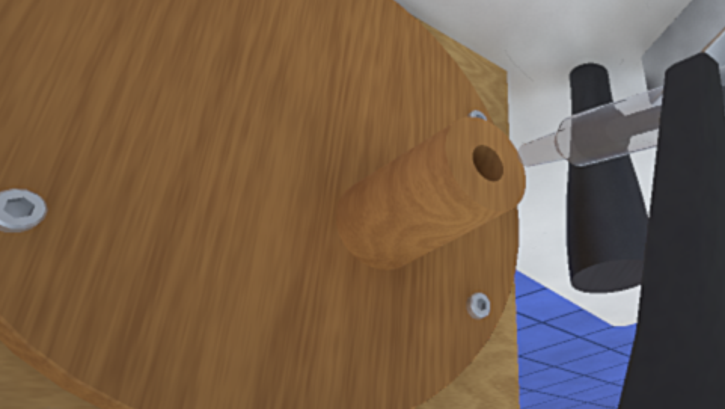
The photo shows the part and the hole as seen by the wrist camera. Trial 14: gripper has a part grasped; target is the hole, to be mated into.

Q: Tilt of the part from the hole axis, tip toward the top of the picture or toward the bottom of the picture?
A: up

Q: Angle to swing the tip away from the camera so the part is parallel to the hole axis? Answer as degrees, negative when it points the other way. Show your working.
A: If it were straight, the part would be seen about 55° from end-on
It's seen about 39° from end-on
Its back end leans 55 - 39 = 16° nearer to the camera, so its tip points further from the camera
Answer: -16

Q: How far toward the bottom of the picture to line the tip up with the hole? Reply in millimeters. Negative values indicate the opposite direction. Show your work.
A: Tip at (527, 155), hole at (488, 163)
Gap along the axis ≈ 10.8 mm
Pushed straight in, it lands at (488, 177)
Its miss has a component of 12.1 px toward the bottom of the picture
Scale that way ≈ 4.94 px/mm
Offset = 12.1 / 4.94 = 2.4 mm
Answer: -2.4

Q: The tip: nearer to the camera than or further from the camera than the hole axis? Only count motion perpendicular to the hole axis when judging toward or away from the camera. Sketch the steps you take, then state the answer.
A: Tip at (527, 155), hole at (488, 163)
Gap along the axis ≈ 10.8 mm
Pushed straight in, it lands at (488, 177)
Its miss has a component of 7.6 px nearer to the camera
Scale that way ≈ 3.24 px/mm
Offset = 7.6 / 3.24 = 2.3 mm
Answer: nearer
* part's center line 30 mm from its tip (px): (637, 123)
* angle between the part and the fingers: 81°
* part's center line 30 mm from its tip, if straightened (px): (649, 86)
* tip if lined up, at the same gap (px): (526, 141)
